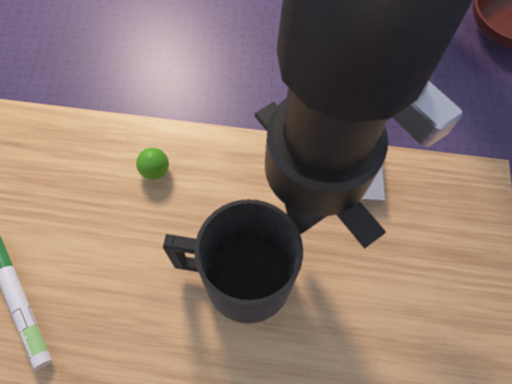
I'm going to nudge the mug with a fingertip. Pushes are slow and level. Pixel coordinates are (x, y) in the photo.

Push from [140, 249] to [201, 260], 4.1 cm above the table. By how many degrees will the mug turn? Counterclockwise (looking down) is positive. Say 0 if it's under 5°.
0
